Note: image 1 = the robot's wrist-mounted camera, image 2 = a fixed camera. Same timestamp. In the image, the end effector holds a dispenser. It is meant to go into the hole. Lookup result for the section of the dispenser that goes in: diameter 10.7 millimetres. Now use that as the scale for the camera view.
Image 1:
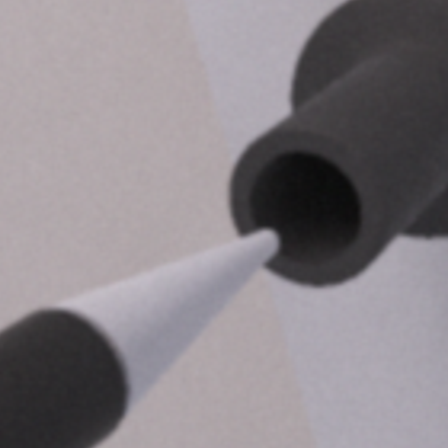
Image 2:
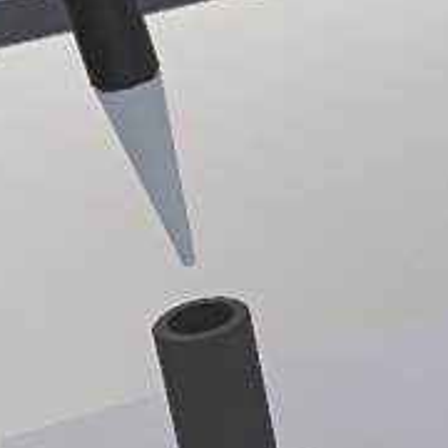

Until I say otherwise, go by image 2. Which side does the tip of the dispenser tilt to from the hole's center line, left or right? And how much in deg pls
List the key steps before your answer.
Tip at (189, 263)
30 mm back along its center line: (134, 100)
If it were straight, that would be at (154, 95)
The difference has a component of 21.0 px left
At about 6.43 px/mm, that's 21.0 / 6.43 = 3.3 mm
Its rear end leans asin(3.3 / 30) = 6° that way, so its tip points right
=> 6° right
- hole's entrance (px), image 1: (305, 208)
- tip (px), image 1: (268, 241)
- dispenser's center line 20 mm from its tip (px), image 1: (159, 314)
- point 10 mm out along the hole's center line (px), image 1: (268, 239)
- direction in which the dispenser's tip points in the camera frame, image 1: [0.57, -0.18, 0.80]
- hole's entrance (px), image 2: (200, 318)
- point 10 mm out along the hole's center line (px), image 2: (189, 265)
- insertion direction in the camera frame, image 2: [0.11, 0.93, 0.35]
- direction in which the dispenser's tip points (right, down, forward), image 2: [0.21, 0.91, 0.36]
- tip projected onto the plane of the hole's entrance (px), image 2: (201, 318)
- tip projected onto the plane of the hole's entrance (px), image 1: (305, 208)
